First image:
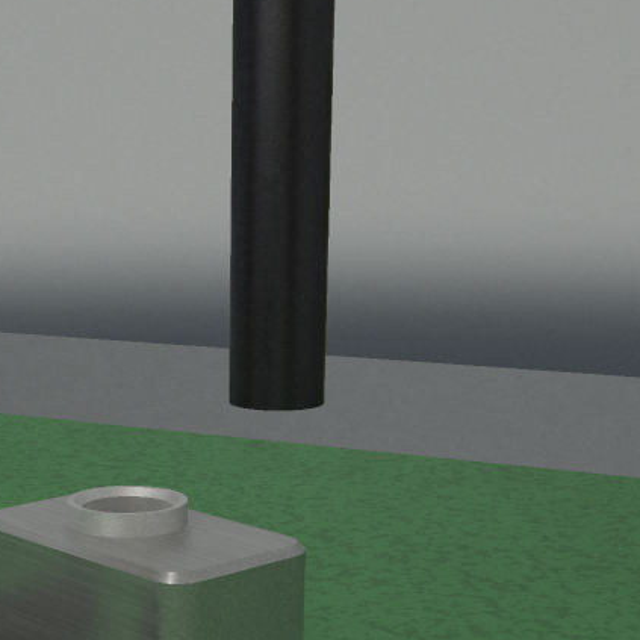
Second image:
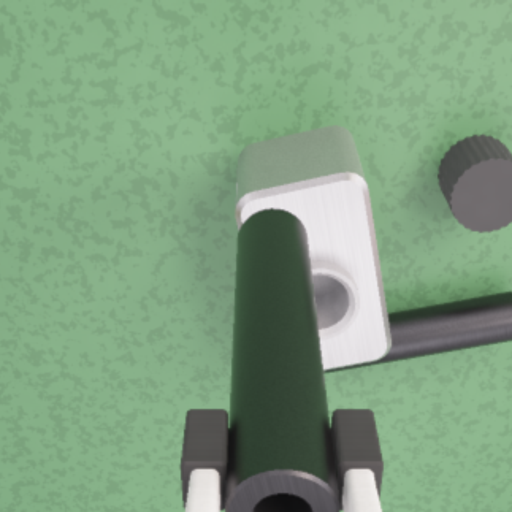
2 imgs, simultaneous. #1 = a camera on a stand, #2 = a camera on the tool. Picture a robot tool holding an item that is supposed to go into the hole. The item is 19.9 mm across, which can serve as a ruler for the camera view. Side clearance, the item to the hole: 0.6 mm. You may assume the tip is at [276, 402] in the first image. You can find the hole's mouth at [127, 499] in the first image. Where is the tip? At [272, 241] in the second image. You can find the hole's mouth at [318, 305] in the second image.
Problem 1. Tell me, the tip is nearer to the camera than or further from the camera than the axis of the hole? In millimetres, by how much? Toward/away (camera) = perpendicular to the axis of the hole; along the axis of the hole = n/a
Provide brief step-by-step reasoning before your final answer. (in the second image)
The second image: tip at [272, 241], hole at [318, 305]
The first image: tip at [276, 402], hole at [127, 499]
Let g be the gap along the axis, d the offset away from the second image's camera, and s the offset to the right in the second image
s ≈ -12.2 mm
In the second image it looks -19.5 mm out along the axis: 0.51 g + 0.86 d + 0.04 s = -19.5
In the first image it looks 20.1 mm out along the axis: 0.97 g + 0.2 d - 0.13 s = 20.1
Solving: g = 26.9 mm, d = -38.1 mm
Answer: Nearer, 38.1 mm
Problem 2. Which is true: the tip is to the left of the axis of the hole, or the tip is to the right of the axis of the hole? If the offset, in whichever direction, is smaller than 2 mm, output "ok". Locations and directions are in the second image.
Left
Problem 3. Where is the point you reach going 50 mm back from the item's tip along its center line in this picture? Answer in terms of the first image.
[280, 155]
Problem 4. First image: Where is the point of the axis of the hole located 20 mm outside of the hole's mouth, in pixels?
[126, 413]
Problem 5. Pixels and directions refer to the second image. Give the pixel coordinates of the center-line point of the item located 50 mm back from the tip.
[276, 338]
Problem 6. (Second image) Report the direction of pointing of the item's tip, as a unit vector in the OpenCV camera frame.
[0.00, -0.59, 0.81]
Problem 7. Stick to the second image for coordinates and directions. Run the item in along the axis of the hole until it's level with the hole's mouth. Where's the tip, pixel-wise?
[271, 202]
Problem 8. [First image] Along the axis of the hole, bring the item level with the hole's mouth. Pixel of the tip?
[274, 526]
